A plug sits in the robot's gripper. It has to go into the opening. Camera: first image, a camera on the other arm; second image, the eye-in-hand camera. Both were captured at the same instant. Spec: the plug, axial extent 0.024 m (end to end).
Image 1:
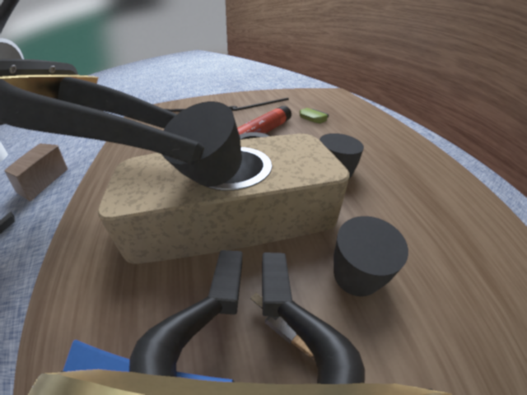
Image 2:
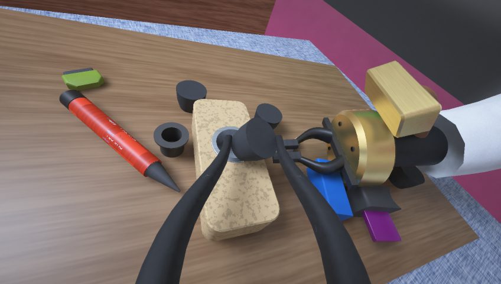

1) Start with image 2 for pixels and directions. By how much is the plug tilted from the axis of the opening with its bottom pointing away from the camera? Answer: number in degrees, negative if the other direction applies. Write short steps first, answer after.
Bottom at (243, 146)
20 mm back along its center line: (258, 139)
If it were straight, that would be at (249, 131)
The difference has a component of 1.4 px towards the camera
At about 0.92 px/mm, that's 1.4 / 0.92 = 1.5 mm
Its upper end leans asin(1.5 / 20) = 4° that way, so its bottom points away from the camera
Answer: 4
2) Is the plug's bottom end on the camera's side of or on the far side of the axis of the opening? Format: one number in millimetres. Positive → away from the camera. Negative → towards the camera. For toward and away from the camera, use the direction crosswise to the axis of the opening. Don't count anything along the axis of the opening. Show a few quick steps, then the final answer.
Image 2: bottom at (243, 146), opening at (234, 142)
Image 1: bottom at (215, 162), opening at (232, 165)
Let g be the gap along the axis, d the offset away from image 2's camera, and s the offset to the right in image 2
s ≈ 8.7 mm
In image 2 it looks -0.2 mm out along the axis: 0.63 g + 0.78 d - 0.03 s = -0.2
In image 1 it looks 1.9 mm out along the axis: 0.85 g - 0.22 d - 0.47 s = 1.9
Solving: g = 5.8 mm, d = -4.6 mm
Answer: -4.6
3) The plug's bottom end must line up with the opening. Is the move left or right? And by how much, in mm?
8.7 mm left
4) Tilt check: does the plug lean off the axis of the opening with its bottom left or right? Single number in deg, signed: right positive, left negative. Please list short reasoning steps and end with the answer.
Bottom at (243, 146)
20 mm back along its center line: (258, 139)
If it were straight, that would be at (249, 131)
The difference has a component of 11.1 px right
At about 1.27 px/mm, that's 11.1 / 1.27 = 8.7 mm
Its upper end leans asin(8.7 / 20) = 26° that way, so its bottom points left
Answer: -26
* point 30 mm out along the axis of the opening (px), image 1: (227, 109)
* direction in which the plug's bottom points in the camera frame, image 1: [0.21, 0.44, 0.87]
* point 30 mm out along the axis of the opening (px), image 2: (242, 120)
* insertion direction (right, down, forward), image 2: [-0.29, 0.59, 0.75]
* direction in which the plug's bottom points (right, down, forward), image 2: [-0.64, 0.31, 0.70]
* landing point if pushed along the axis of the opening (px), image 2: (241, 150)
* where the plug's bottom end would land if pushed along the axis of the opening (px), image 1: (217, 173)
